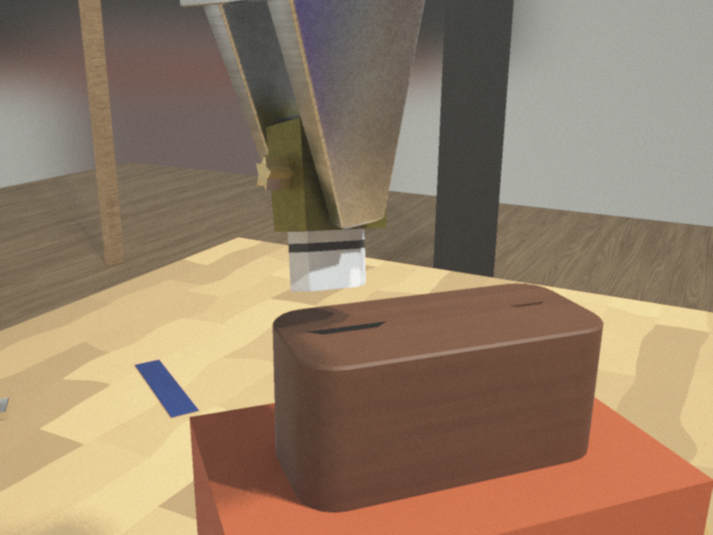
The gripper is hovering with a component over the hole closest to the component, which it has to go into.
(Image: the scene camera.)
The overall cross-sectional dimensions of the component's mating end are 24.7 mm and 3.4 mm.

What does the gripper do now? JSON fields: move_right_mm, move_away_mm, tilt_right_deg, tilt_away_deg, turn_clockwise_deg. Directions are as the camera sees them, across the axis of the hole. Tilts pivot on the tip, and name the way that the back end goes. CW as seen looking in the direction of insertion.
{"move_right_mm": 4.5, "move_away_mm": 0.0, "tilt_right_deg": 3, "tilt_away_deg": -14, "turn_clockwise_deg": 12}
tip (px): (332, 288)
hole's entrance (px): (348, 328)
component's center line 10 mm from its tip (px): (331, 252)
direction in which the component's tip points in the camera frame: [0.04, 1.00, 0.07]
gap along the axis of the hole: 12 mm
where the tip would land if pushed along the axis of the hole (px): (332, 328)
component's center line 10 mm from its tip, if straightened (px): (332, 254)
